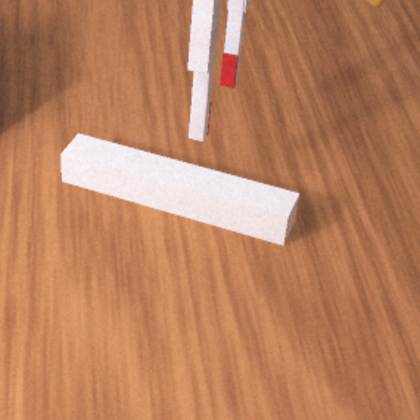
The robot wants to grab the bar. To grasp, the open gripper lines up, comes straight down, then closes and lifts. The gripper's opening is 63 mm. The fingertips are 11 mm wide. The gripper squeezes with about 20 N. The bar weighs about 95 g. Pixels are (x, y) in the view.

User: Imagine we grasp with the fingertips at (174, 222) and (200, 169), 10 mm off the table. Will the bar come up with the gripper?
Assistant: Yes
